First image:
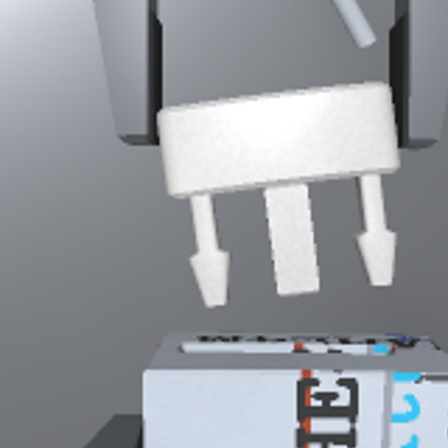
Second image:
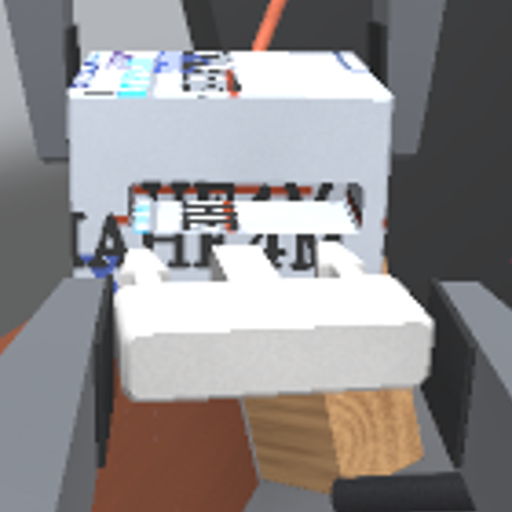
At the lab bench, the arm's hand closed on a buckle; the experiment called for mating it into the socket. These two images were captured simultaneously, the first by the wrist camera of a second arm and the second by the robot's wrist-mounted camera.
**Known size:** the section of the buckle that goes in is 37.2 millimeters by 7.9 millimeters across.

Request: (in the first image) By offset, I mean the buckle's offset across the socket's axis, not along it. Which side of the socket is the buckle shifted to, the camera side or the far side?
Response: The far side, 7.5 mm.
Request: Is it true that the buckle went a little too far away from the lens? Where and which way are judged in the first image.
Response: Yes
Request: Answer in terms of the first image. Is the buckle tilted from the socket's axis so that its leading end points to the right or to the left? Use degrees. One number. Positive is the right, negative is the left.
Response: 7.9
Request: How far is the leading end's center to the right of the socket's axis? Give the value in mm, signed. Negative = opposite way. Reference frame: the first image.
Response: 1.9
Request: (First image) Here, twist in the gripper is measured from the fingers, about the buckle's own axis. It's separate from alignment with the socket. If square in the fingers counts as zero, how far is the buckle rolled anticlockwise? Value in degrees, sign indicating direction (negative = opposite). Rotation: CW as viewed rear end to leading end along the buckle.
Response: 0.0
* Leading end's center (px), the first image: (298, 292)
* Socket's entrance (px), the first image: (286, 347)
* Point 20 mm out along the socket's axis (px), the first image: (288, 233)
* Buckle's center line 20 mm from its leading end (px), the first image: (284, 183)
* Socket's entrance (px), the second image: (246, 207)
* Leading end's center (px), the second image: (234, 268)
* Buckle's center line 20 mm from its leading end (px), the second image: (258, 314)
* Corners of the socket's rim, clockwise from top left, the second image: (128, 180), (364, 183), (361, 234), (128, 232)
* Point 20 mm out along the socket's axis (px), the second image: (253, 245)
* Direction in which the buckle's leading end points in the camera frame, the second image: [-0.12, -0.43, 0.89]
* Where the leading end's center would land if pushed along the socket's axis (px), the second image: (231, 250)
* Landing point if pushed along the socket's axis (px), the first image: (297, 340)
